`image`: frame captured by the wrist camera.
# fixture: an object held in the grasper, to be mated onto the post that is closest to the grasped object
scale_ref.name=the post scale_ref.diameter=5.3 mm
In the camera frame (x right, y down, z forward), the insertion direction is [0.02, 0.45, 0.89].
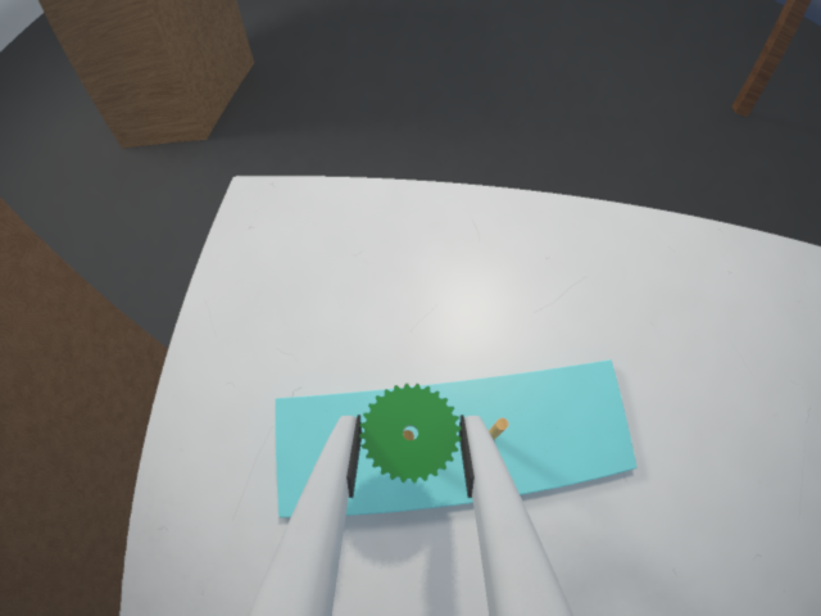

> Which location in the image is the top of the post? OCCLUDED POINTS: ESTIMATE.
(407, 435)
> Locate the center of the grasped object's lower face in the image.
(410, 433)
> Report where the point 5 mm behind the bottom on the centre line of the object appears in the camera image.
(410, 433)
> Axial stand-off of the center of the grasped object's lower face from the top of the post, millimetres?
Hard to tell when looking along the axis: roughly 7 to 26 mm. A side view would help.
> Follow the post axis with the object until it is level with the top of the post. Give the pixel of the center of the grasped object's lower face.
(411, 439)
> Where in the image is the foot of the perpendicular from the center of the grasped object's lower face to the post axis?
(406, 430)
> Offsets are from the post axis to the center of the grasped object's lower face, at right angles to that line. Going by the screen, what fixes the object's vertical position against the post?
Bring it higher
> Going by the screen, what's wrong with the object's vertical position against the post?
It's low
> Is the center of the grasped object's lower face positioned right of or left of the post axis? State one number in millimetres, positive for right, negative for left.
1.4
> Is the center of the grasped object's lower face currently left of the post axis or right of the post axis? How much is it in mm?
right, 1.4 mm
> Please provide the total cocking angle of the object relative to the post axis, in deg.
6.2°
